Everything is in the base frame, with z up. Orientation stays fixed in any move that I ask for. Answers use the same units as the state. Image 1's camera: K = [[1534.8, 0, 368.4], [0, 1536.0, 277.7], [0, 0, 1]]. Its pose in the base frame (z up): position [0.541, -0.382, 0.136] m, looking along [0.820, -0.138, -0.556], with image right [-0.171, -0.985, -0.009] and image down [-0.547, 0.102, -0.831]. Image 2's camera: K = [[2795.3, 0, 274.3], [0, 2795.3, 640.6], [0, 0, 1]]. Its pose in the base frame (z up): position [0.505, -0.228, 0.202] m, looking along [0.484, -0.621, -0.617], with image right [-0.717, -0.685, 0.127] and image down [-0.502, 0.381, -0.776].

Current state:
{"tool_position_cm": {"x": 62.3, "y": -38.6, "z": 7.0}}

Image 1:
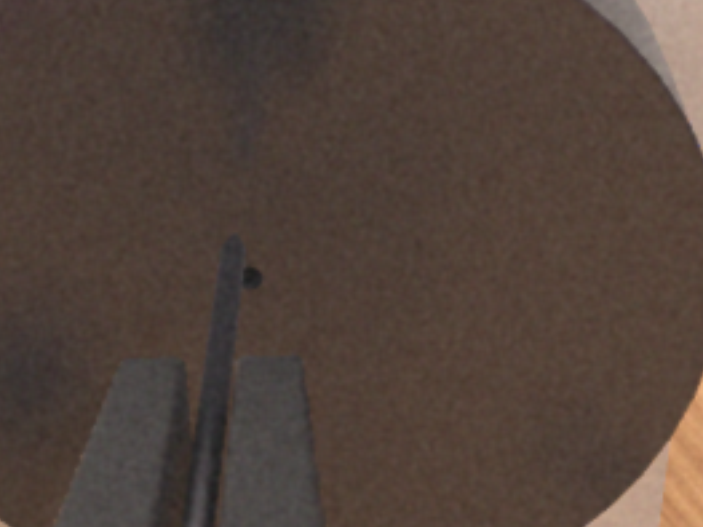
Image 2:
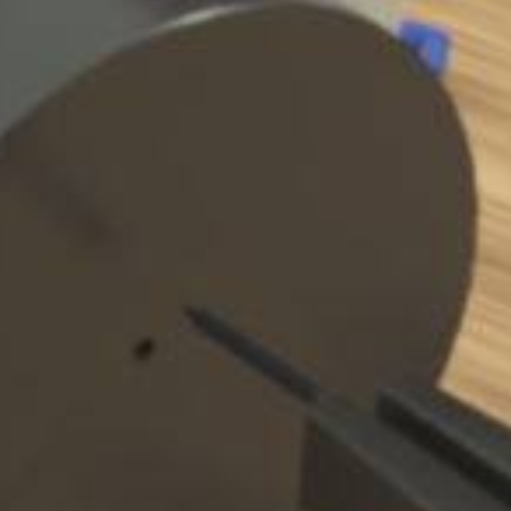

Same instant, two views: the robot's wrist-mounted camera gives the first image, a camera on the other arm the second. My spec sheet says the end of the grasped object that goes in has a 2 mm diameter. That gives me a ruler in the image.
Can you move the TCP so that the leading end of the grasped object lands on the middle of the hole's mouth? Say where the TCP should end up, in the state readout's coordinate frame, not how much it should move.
{"x": 62.8, "y": -38.7, "z": 6.2}
